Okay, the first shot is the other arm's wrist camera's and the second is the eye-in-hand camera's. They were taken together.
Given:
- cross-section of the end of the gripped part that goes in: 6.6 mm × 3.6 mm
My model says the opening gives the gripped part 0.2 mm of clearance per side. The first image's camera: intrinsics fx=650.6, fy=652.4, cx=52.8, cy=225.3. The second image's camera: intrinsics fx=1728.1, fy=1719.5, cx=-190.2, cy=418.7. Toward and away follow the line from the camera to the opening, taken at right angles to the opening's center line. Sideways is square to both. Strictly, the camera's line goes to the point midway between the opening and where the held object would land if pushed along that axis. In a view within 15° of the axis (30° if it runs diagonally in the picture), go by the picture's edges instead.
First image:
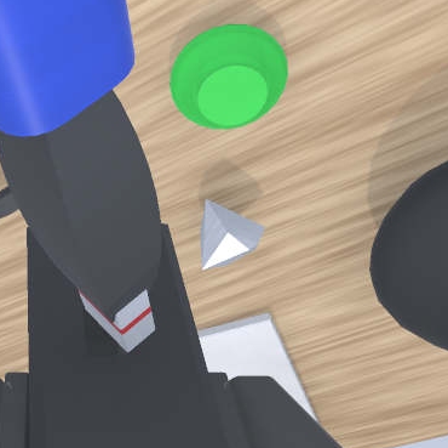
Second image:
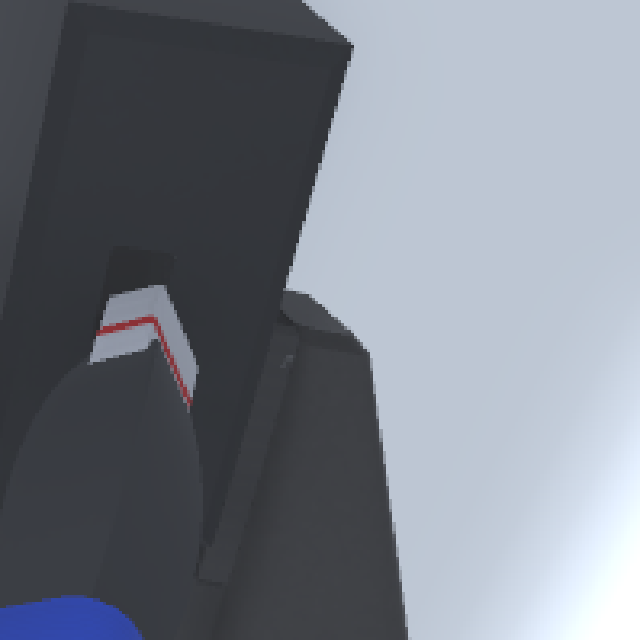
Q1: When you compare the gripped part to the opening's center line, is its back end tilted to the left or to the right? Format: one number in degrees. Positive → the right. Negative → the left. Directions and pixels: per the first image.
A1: -11
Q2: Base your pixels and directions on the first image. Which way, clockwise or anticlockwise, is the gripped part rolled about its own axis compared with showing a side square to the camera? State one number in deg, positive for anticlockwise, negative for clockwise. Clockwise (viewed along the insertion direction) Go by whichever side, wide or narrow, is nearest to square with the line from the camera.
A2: 25
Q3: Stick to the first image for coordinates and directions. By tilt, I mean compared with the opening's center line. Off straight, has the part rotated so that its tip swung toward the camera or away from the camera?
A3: Away from the camera
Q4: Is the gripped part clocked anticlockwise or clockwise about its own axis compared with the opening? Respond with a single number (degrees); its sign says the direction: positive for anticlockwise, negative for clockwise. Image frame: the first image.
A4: 33
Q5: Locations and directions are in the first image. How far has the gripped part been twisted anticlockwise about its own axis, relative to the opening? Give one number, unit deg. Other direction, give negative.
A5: 33
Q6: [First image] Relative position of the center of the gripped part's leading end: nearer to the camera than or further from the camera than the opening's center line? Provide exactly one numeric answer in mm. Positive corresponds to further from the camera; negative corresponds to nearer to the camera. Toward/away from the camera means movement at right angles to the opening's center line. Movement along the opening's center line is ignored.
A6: -1
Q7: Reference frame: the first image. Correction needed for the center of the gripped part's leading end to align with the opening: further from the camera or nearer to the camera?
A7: further
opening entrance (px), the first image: (104, 328)
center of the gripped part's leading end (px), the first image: (120, 319)
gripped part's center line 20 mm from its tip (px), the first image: (80, 193)
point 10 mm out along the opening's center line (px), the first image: (110, 255)
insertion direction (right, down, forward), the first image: [-0.01, 0.77, 0.64]
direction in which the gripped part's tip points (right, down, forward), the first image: [0.23, 0.58, 0.79]
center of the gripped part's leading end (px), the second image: (154, 331)
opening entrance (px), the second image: (132, 301)
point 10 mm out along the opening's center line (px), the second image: (157, 362)
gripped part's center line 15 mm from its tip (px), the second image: (117, 471)
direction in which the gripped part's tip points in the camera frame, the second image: [0.29, -0.56, 0.77]
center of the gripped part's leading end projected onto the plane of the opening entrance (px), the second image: (148, 318)
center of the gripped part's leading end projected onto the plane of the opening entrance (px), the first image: (118, 335)
